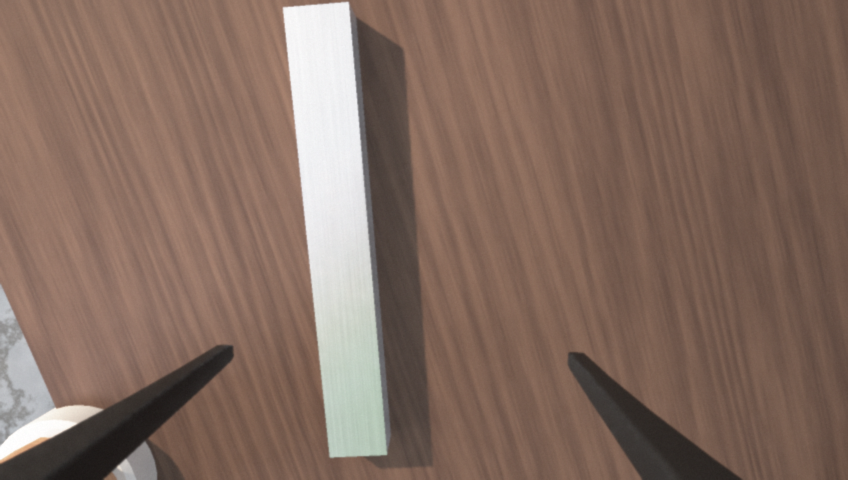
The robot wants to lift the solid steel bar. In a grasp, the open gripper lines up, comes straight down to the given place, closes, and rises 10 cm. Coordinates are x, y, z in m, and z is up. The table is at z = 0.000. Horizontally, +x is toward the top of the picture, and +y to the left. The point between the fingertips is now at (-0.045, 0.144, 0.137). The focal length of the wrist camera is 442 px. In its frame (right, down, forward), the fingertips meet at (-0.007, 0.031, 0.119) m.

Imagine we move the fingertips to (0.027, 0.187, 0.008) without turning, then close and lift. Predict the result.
It swings in the fingers, since they grip too far from its center of mass.

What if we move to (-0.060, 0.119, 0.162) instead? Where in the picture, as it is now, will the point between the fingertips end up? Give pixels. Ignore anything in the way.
(505, 467)

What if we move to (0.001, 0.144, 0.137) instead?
(397, 183)

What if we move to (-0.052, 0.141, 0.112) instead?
(415, 343)

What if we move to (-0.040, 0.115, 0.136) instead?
(508, 338)

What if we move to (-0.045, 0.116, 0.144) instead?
(509, 367)

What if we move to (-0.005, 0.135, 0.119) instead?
(434, 200)

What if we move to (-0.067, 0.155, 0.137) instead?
(362, 429)
